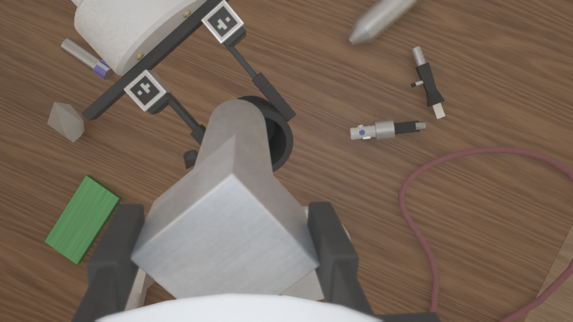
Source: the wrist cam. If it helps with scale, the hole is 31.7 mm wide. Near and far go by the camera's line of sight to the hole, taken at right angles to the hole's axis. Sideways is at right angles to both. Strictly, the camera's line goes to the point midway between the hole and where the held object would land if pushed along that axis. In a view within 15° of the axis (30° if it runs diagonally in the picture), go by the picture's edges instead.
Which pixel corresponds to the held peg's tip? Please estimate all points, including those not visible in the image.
[237, 127]
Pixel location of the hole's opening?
[259, 143]
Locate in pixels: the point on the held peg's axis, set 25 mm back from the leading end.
[236, 141]
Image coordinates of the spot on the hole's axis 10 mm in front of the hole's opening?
[262, 149]
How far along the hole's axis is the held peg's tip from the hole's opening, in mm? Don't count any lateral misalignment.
4.2 mm
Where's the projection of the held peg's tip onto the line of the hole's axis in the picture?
[260, 146]
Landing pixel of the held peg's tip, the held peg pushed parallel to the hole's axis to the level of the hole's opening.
[236, 125]
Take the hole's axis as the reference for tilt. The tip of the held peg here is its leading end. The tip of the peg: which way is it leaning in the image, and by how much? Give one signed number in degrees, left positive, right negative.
-7.1°
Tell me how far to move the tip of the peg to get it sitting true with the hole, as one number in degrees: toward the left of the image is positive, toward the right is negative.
7.1°
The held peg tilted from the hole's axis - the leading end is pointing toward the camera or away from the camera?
away
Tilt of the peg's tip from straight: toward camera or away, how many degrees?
Away, 3.0°
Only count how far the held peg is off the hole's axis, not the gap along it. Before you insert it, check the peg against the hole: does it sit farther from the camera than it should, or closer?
Closer
